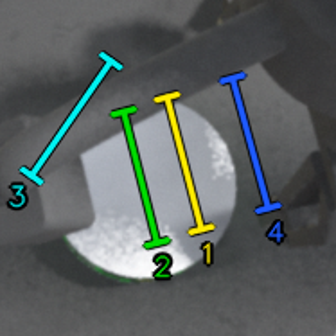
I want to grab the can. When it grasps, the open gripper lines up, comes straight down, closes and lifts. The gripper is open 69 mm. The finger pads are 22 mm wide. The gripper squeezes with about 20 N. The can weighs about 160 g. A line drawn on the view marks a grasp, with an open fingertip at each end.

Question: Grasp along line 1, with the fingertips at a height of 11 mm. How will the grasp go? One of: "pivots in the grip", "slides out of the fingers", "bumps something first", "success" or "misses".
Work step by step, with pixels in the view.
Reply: Open fingertips: (167, 97) and (201, 229)
Way in: a finger hits the can at (187, 227).
Answer: bumps something first
